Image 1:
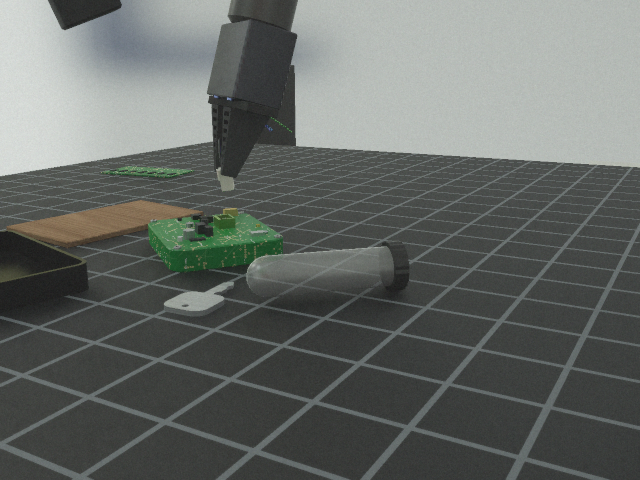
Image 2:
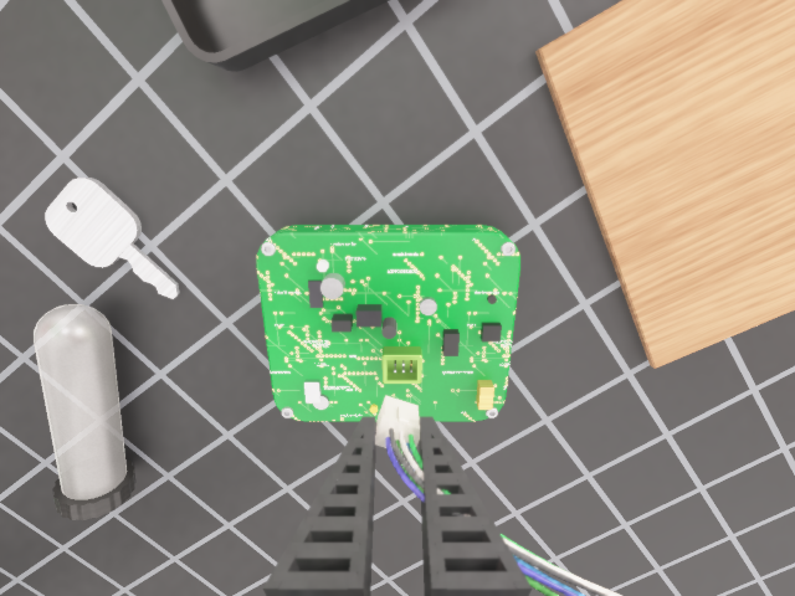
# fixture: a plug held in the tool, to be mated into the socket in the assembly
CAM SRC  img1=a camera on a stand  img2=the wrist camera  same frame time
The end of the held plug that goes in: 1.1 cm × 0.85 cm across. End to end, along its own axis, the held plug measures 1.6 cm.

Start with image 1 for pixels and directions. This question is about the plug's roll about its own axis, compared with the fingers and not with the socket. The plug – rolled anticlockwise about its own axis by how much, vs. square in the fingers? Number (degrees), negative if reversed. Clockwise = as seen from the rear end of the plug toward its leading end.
-19
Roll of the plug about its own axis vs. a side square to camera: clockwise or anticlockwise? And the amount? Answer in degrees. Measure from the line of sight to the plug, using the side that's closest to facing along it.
Hard to tell from this view: somewhere between 32° clockwise and 2° clockwise. I'd look again from closer, or from another side.
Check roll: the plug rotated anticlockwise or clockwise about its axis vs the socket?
clockwise
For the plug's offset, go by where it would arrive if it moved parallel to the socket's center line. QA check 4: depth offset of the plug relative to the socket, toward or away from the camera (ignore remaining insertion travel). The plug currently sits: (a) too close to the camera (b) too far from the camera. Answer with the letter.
a
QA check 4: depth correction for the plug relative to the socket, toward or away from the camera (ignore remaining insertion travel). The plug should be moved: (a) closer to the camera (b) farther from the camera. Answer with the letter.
b
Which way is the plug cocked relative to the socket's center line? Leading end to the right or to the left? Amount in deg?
9° right
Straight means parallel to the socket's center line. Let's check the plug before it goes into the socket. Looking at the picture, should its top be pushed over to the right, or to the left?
Right
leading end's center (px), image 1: (228, 189)
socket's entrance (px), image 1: (224, 216)
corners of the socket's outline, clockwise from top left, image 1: (216, 215), (228, 214), (232, 217), (220, 218)
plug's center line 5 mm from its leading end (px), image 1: (227, 182)
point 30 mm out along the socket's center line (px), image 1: (222, 175)
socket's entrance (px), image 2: (402, 370)
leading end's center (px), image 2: (397, 411)
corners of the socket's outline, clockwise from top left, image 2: (386, 359), (417, 359), (417, 380), (387, 380)
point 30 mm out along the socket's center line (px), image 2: (403, 421)
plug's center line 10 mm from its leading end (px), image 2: (397, 427)
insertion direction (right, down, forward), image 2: [0.00, -0.36, 0.93]
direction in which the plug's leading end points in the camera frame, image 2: [0.00, -0.21, 0.98]
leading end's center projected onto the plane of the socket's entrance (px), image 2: (397, 378)
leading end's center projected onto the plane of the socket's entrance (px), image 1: (229, 216)
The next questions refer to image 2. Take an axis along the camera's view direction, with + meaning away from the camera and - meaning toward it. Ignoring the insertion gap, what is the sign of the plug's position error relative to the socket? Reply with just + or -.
+
